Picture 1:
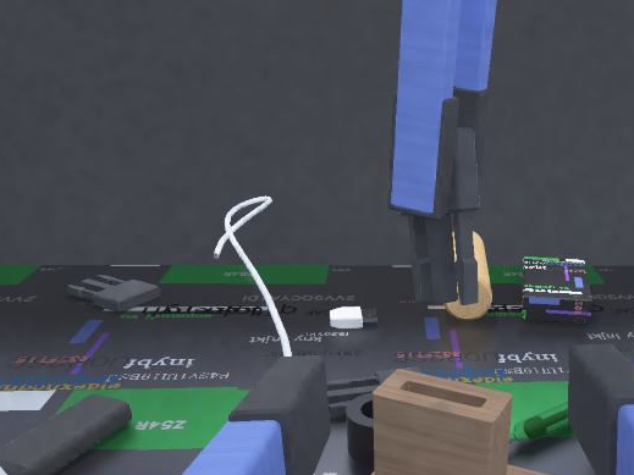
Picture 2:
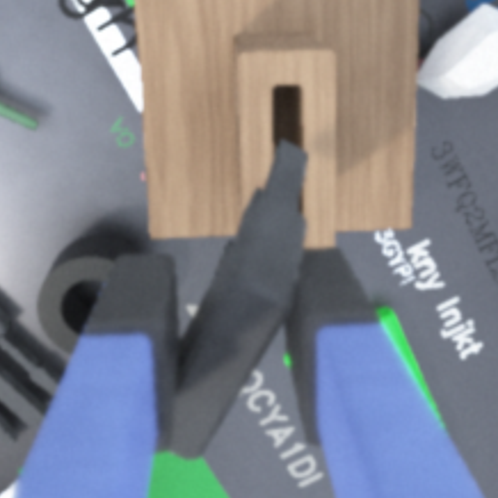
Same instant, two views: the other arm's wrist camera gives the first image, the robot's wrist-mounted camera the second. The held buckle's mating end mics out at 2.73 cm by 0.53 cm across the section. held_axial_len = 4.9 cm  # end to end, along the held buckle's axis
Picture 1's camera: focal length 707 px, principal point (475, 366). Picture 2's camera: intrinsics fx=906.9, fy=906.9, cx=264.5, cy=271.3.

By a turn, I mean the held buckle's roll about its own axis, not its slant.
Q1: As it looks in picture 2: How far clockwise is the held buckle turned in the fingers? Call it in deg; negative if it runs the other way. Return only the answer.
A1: +26
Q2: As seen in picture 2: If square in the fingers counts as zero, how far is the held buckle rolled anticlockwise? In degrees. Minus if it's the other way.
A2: -26
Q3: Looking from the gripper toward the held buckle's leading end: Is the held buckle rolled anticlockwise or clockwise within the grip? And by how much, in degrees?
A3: 26° clockwise
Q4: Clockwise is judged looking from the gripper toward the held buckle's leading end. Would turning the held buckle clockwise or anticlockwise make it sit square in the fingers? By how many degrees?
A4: 26° anticlockwise
